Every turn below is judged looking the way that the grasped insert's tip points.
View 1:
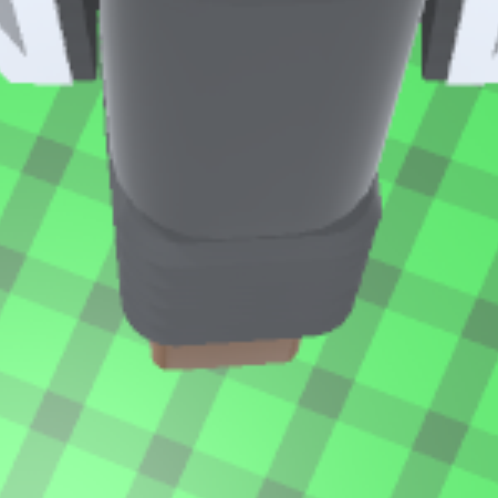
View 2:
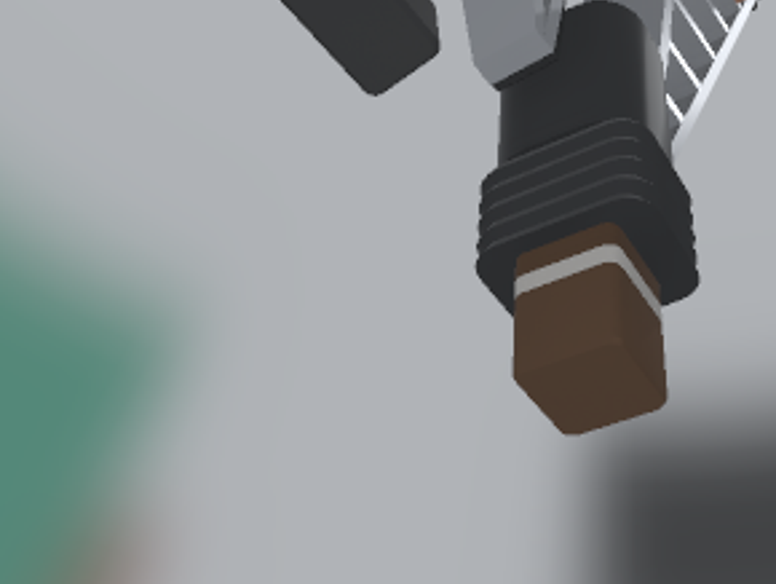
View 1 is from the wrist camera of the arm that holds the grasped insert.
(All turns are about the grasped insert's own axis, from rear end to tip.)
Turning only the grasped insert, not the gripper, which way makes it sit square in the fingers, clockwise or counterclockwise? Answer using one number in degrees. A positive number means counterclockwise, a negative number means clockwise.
-6.0
